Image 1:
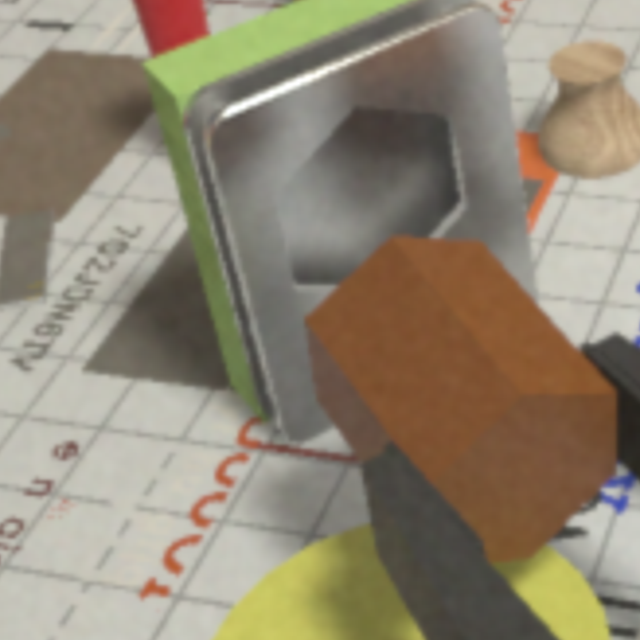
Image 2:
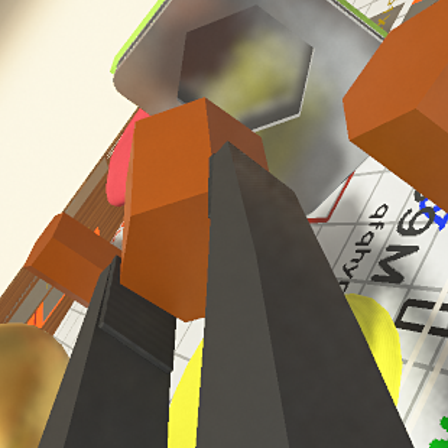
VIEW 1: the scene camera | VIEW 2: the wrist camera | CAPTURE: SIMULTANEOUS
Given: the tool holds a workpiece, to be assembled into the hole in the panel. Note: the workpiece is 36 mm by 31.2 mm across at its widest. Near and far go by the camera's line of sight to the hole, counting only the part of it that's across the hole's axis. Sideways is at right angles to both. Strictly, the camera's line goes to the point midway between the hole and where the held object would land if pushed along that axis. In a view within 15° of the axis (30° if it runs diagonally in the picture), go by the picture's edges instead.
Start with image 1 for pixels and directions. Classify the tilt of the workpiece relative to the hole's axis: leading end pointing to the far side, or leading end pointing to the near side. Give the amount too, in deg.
near side, 5 degrees
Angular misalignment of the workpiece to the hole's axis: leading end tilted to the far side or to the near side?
near side
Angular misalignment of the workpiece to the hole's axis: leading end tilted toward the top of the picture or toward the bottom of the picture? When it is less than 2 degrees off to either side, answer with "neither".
up
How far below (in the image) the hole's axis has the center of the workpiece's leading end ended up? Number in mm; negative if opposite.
11.2
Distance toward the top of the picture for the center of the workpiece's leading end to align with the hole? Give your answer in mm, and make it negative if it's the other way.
11.2
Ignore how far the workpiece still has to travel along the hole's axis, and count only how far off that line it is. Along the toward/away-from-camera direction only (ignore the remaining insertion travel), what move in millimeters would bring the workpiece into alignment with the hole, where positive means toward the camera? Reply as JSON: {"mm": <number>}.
{"mm": -11.9}
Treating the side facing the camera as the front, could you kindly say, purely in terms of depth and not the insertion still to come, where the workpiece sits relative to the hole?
In front of it
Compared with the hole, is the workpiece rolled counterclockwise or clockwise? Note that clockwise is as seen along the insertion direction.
clockwise
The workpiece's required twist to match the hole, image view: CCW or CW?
CCW
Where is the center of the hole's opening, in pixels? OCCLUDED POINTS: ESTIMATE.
(374, 201)
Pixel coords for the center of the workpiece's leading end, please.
(399, 319)
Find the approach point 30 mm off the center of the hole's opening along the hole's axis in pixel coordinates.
(461, 283)
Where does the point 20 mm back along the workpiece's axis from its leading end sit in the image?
(462, 399)
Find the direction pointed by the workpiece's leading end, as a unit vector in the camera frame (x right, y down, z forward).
[-0.55, -0.51, 0.66]
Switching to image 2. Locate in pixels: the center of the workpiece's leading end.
(192, 160)
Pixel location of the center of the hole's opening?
(243, 75)
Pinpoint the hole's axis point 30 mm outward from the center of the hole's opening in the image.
(248, 116)
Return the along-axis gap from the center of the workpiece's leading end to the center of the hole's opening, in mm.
37.5 mm
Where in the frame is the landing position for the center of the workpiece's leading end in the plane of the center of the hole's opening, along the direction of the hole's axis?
(195, 102)
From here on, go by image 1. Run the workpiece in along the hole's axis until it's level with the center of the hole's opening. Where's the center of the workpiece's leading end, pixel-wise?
(292, 212)
